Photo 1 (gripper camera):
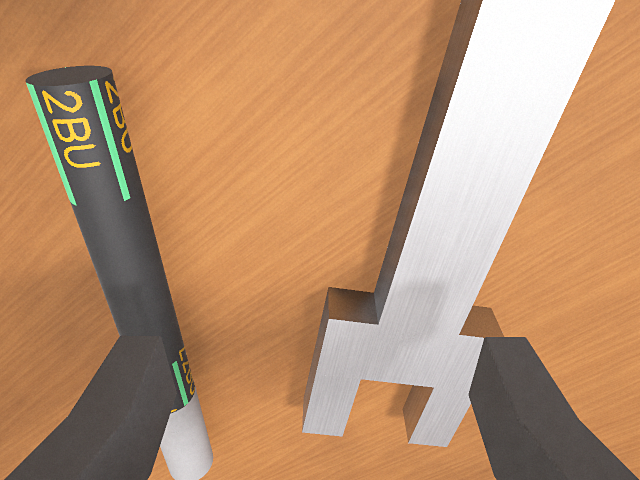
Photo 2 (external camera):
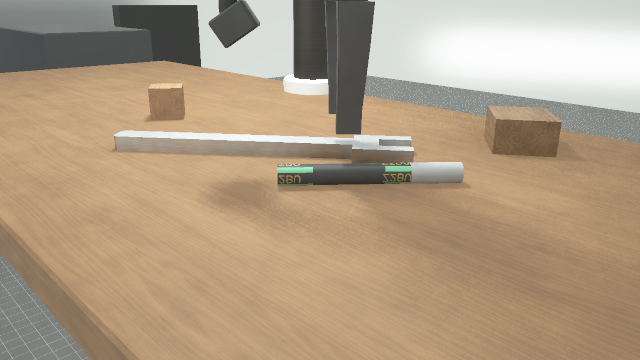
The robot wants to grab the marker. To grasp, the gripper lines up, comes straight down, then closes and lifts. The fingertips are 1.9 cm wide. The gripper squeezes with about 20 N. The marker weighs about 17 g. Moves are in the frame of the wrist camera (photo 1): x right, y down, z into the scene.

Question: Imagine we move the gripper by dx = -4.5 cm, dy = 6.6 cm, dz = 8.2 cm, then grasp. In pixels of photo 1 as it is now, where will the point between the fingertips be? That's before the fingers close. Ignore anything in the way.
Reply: [206, 477]

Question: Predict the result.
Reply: The fingers miss it, and close on air.
